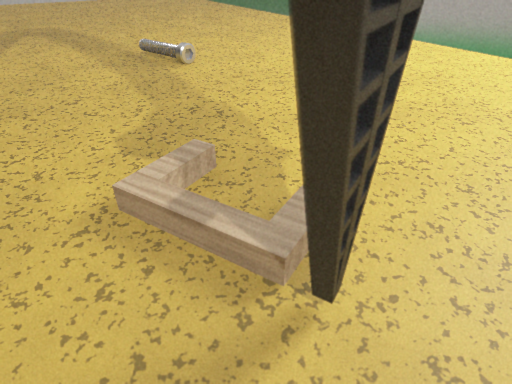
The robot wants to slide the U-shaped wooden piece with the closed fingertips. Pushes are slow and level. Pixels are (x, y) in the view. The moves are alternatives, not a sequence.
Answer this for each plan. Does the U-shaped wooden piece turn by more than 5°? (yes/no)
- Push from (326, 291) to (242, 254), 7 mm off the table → yes
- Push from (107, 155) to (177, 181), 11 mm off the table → no
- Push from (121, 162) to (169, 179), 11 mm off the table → no
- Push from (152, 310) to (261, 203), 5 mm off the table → yes
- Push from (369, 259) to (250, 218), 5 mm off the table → no
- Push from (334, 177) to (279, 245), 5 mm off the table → yes
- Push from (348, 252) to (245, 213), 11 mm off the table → no
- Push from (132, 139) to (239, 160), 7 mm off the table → yes
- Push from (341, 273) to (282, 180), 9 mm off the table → yes
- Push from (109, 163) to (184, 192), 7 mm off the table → no
